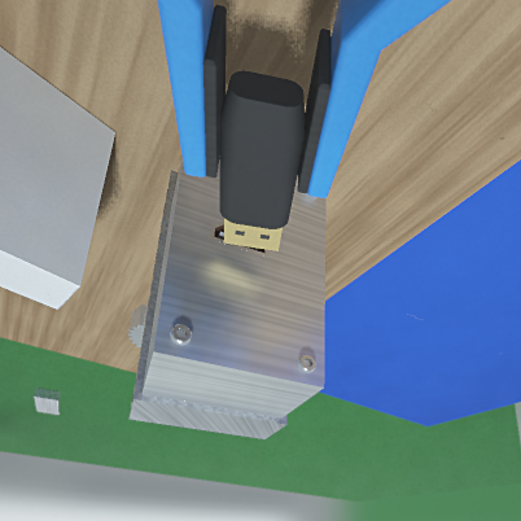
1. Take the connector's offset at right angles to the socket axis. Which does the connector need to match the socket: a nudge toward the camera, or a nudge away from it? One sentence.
It needs a nudge away from the camera.
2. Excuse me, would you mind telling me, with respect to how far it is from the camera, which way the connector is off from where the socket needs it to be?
Too near the camera
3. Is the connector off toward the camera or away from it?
toward
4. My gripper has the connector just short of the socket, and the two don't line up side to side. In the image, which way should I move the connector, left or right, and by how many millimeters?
Left, 2.9 mm
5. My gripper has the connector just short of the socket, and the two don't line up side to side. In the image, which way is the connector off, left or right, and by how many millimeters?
Right, 2.9 mm
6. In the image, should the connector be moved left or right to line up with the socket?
Left
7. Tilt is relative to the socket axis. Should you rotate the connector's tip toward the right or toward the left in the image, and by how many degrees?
Toward the left, 15.1°
